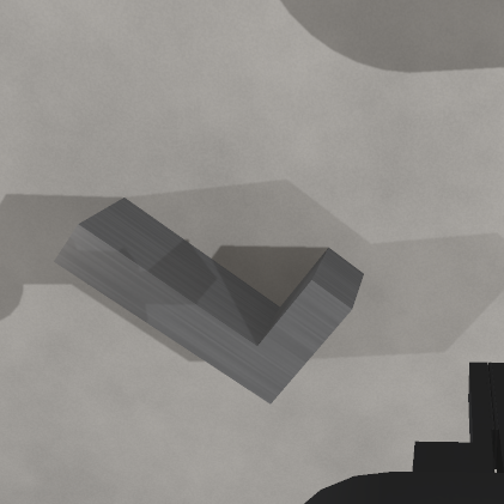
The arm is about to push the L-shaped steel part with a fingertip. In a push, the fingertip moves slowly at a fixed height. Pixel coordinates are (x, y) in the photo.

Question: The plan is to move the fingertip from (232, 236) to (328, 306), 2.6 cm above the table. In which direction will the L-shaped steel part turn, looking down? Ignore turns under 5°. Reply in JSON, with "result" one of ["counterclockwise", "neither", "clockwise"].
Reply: {"result": "clockwise"}

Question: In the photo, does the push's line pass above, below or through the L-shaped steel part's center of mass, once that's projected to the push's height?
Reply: Above it

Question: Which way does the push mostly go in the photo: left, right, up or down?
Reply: right
